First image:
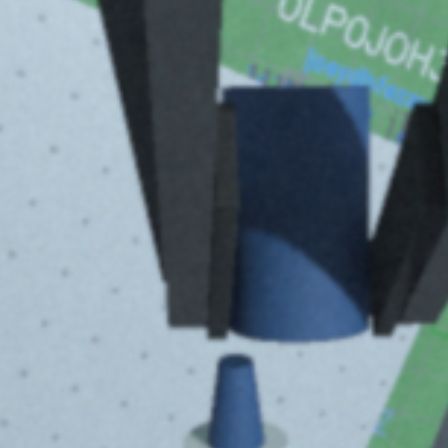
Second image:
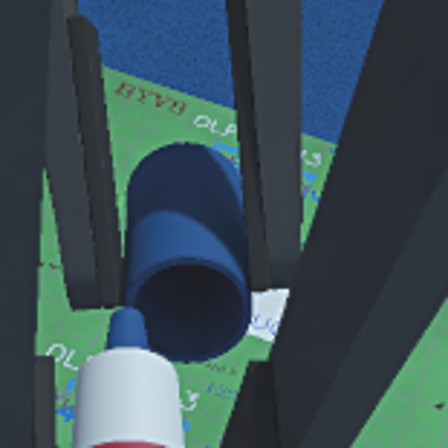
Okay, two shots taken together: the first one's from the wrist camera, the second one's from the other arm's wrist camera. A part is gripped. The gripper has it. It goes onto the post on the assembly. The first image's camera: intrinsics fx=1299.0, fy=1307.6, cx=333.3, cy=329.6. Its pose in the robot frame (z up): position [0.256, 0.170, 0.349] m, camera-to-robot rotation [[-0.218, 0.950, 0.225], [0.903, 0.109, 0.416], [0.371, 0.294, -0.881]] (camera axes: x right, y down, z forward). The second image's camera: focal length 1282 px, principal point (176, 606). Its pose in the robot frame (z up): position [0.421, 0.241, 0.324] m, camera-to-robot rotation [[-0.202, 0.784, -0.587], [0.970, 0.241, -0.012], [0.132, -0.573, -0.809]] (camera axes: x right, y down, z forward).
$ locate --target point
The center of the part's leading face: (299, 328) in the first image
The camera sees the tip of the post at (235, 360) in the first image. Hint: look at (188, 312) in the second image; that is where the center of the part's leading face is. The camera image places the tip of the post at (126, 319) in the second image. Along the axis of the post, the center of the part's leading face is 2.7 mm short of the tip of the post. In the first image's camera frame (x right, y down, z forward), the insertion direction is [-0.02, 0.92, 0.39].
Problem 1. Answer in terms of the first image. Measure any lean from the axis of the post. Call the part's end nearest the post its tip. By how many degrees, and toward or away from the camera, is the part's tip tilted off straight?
11 degrees, toward the camera.
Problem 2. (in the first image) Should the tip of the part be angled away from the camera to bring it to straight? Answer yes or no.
yes
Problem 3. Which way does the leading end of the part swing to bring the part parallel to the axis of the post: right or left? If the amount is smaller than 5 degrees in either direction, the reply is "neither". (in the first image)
neither
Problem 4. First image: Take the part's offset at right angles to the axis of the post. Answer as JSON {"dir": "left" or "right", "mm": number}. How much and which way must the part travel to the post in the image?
{"dir": "left", "mm": 7.5}
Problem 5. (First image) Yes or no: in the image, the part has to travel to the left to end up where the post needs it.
Yes
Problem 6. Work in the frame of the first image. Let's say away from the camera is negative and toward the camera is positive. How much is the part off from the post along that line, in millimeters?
-3.4 mm
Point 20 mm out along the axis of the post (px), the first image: (234, 196)
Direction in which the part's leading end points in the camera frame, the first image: [0.01, 0.98, 0.20]
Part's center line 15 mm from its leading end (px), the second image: (186, 248)
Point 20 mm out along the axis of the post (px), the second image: (125, 210)
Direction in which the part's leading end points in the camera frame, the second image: [0.01, 0.75, -0.67]
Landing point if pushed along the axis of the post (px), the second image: (188, 327)
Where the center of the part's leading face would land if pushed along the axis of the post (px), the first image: (298, 349)
